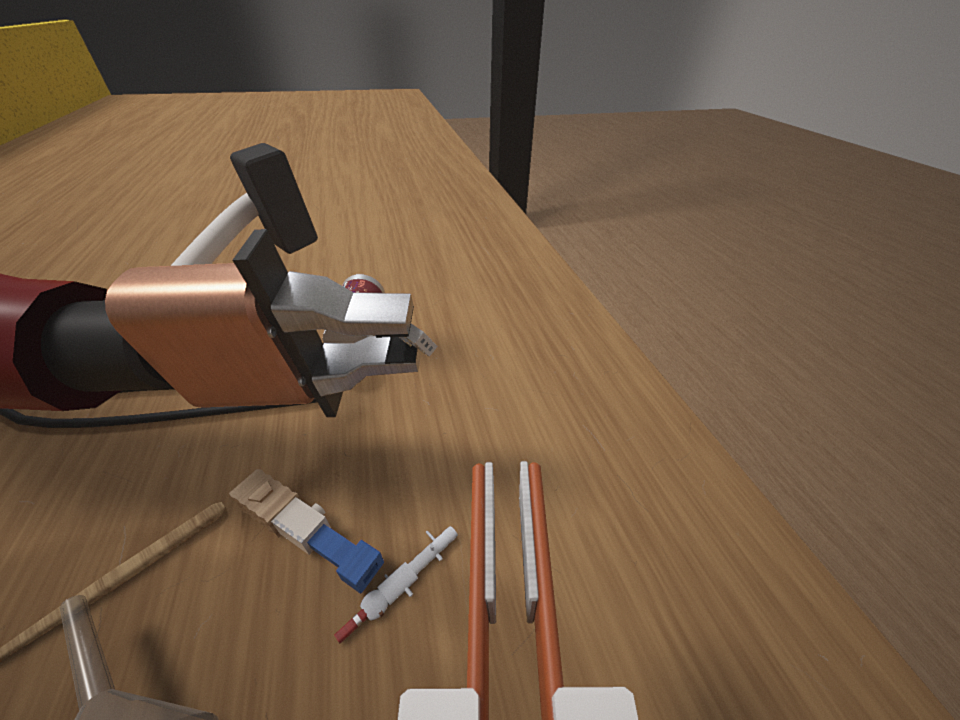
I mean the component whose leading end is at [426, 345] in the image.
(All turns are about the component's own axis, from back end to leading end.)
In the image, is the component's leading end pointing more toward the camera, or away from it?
Toward

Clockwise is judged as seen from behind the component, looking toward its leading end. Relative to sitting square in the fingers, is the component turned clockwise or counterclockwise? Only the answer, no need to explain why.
Clockwise
